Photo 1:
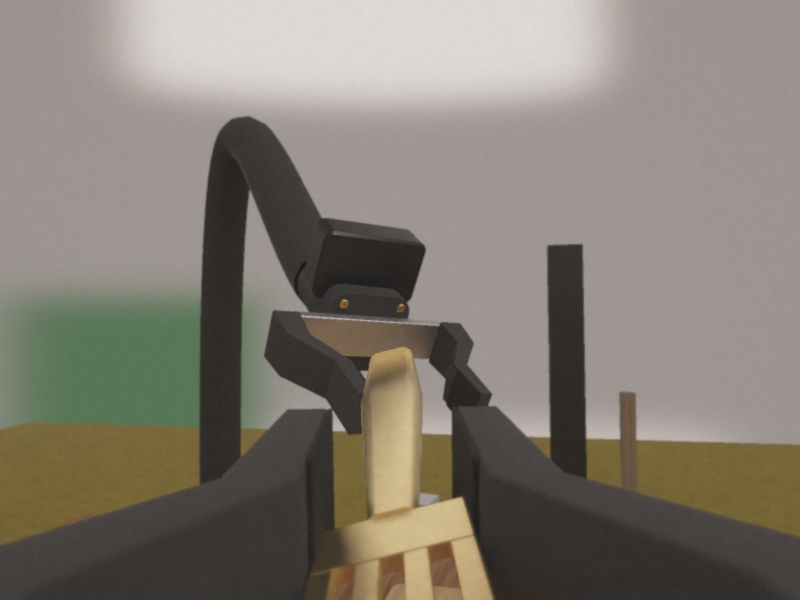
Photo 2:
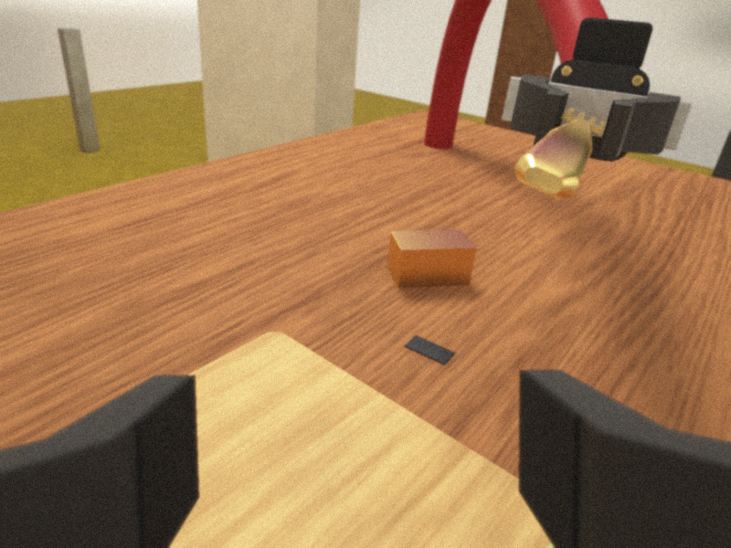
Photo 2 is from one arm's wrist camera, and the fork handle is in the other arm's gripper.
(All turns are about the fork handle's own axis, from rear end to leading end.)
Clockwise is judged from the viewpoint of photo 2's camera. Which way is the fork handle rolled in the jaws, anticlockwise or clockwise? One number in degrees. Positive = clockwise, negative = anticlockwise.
13

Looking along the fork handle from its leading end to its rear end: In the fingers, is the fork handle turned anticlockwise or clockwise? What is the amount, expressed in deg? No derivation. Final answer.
Clockwise, 13°

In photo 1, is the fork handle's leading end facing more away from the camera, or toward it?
Away

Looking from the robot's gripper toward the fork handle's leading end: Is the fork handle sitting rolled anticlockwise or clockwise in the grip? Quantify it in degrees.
Anticlockwise, 13°

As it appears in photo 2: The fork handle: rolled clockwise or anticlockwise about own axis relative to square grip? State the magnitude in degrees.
Clockwise, 13°
